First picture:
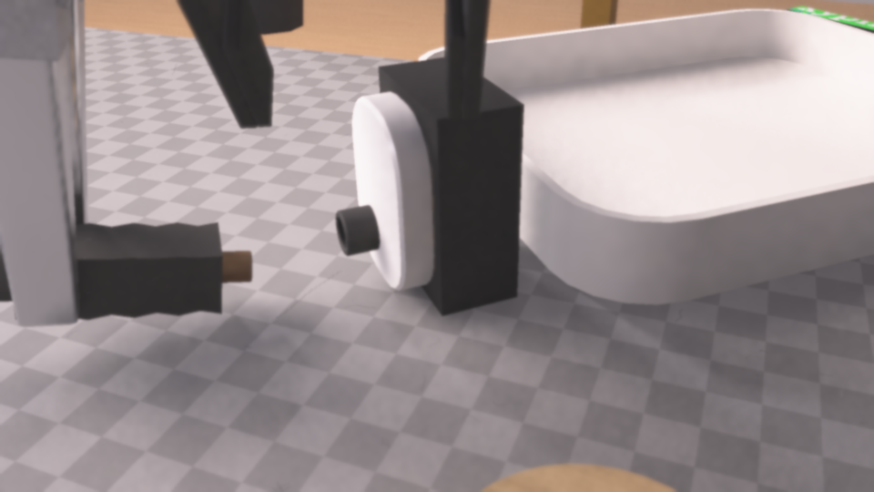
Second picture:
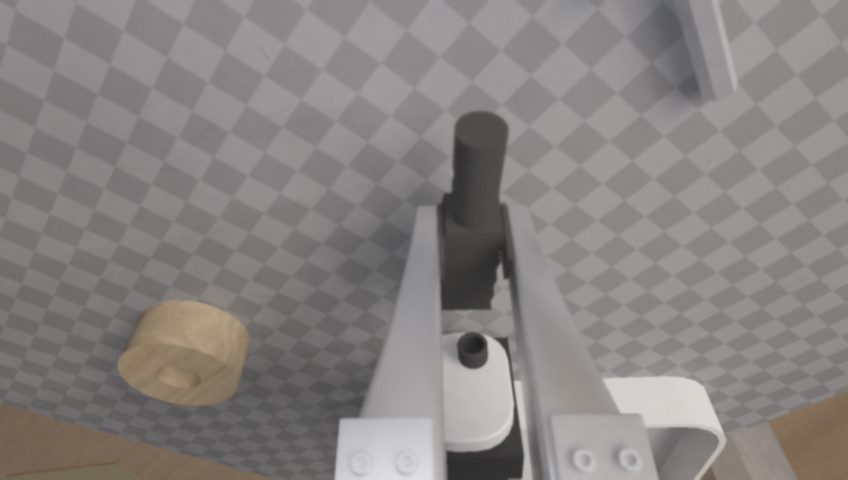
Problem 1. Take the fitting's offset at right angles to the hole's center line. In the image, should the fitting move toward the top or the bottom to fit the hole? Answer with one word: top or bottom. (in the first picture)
top
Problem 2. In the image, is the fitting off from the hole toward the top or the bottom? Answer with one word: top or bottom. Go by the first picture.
bottom
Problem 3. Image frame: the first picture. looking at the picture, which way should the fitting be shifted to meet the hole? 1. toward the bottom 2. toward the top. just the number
2
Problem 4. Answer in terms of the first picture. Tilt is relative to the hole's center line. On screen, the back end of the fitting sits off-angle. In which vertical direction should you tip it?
Down
